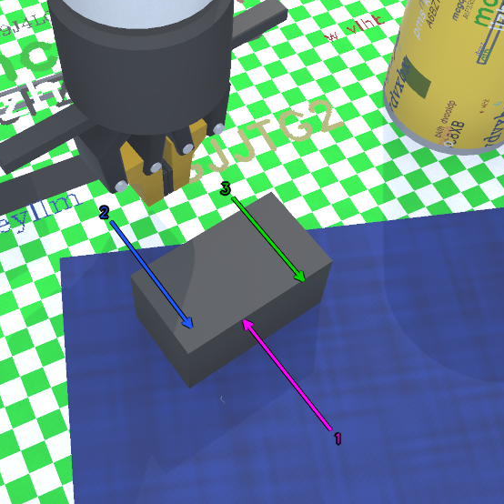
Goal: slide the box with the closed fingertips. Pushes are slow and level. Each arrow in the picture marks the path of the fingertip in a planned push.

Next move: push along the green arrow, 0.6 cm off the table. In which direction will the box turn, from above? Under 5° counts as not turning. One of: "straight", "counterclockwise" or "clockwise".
clockwise
